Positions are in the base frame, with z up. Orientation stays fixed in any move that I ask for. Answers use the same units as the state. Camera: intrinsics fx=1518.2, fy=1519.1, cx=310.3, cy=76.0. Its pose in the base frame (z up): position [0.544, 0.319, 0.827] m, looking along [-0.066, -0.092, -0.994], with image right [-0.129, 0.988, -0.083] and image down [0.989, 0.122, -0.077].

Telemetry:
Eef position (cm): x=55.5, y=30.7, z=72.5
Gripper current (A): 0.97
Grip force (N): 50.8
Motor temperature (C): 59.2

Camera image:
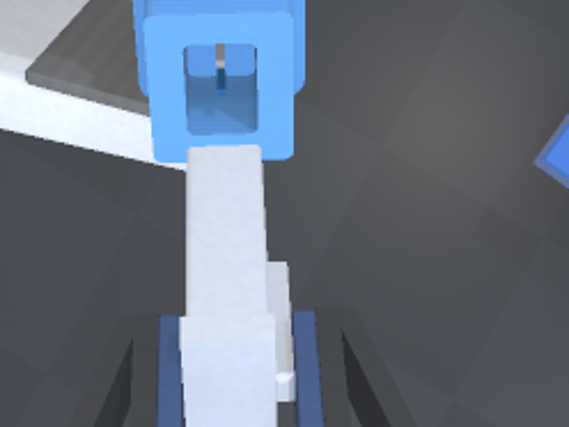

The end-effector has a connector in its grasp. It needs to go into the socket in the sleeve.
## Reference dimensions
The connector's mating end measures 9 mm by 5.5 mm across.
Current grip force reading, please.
50.8 N

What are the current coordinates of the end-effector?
x=55.5, y=30.7, z=72.5
